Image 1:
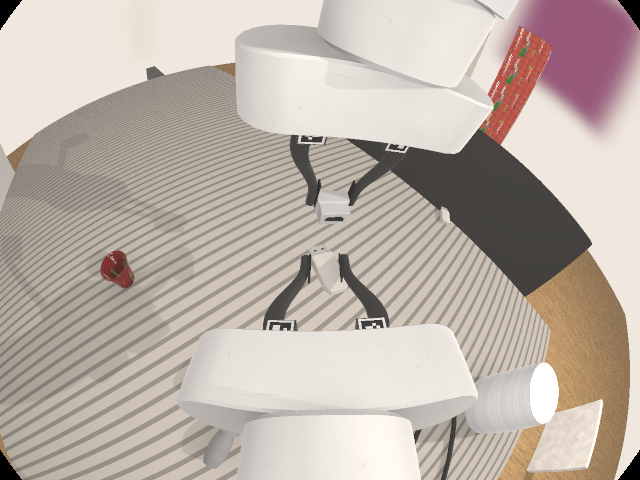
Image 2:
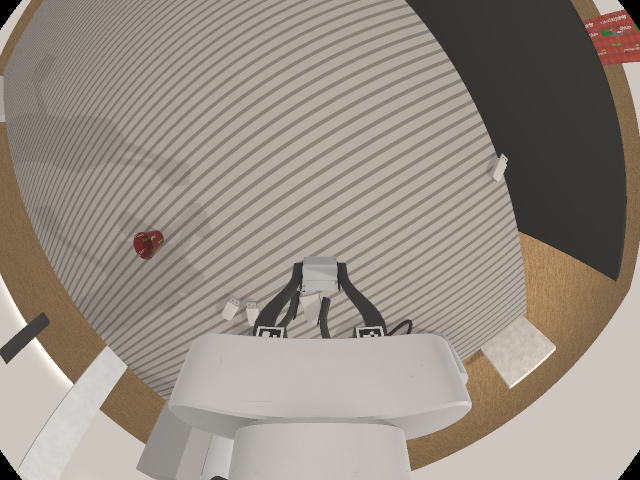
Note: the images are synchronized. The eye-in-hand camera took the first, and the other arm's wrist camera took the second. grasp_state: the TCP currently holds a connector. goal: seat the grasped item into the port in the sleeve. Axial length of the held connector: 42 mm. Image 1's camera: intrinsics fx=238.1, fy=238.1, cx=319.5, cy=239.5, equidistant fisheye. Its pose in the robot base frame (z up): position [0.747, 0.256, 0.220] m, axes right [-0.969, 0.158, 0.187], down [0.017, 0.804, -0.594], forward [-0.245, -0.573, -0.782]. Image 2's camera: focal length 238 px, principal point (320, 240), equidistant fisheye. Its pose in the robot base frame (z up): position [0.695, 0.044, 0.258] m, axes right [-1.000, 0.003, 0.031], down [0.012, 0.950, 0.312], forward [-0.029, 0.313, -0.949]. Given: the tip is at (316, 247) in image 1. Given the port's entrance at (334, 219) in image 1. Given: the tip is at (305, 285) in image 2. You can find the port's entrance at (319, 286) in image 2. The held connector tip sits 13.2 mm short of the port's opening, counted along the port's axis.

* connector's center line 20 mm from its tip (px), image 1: (326, 267)
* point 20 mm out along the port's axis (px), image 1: (339, 241)
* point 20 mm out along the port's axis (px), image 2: (319, 305)
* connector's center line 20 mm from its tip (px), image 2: (311, 303)
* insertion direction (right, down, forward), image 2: [0.00, -0.92, -0.40]
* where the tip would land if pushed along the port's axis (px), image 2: (305, 273)
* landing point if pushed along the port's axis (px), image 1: (314, 233)
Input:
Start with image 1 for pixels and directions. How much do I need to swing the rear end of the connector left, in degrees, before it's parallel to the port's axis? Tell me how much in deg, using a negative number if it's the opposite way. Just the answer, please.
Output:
15.9
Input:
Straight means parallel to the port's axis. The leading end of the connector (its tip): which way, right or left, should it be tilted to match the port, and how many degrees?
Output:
Right, 15.9°
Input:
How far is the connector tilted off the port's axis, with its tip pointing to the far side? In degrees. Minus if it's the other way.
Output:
2.6
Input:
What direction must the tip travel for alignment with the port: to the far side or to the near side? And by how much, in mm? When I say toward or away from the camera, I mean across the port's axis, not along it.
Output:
15.8 mm to the near side
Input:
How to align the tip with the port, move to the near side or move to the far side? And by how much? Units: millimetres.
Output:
15.8 mm to the near side
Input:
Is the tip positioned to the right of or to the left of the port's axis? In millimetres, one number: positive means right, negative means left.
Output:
-18.1
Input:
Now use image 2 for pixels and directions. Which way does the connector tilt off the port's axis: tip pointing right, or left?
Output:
left
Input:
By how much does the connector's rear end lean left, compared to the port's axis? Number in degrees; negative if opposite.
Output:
-14.2
